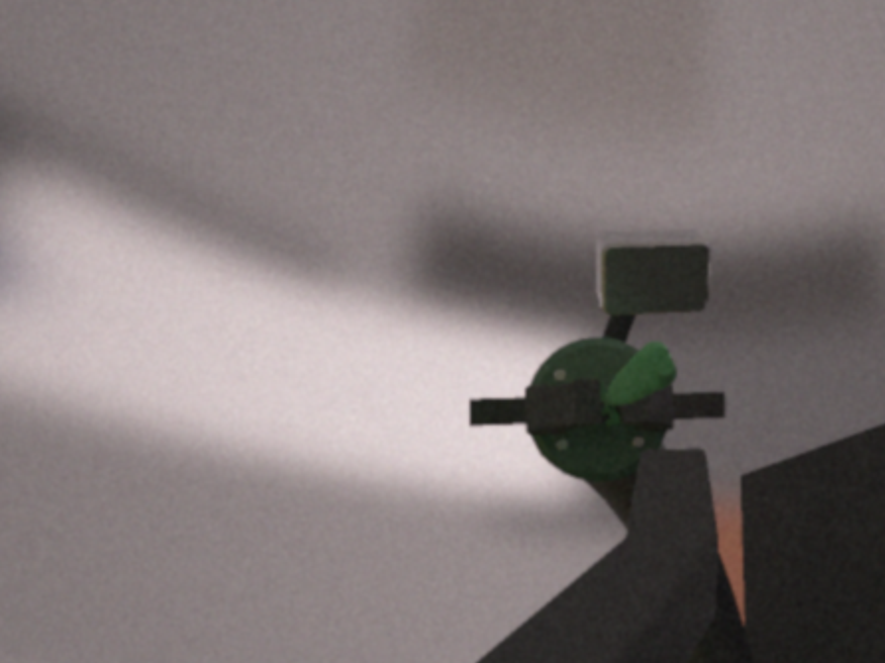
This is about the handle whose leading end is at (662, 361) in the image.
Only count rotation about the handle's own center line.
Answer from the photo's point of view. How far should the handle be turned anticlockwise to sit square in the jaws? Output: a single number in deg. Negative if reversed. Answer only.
-23
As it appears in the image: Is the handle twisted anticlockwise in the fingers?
Yes
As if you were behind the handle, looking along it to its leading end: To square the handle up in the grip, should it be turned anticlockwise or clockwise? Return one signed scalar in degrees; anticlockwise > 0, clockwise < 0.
23
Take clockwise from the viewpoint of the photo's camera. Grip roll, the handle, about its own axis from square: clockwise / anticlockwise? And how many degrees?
23° anticlockwise
